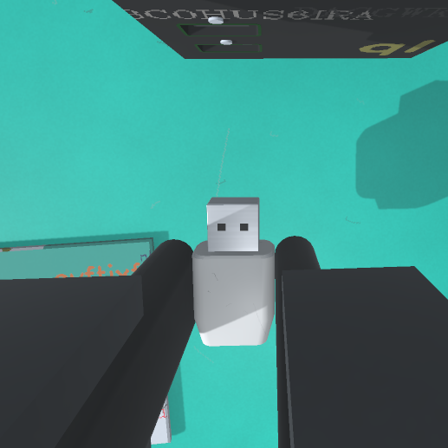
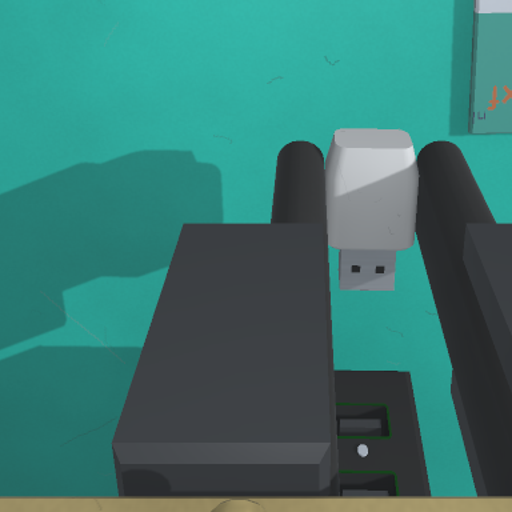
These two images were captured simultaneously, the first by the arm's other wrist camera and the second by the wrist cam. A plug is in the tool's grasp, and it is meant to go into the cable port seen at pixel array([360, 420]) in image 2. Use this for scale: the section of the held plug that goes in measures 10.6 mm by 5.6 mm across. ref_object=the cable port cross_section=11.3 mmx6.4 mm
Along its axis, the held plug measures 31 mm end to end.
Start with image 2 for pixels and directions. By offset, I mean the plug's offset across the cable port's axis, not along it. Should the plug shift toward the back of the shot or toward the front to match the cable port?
Toward the front
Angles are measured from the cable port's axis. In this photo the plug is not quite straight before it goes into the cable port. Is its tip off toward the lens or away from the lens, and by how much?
Toward the lens, 3°
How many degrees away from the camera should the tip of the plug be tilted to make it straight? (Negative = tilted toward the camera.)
3°
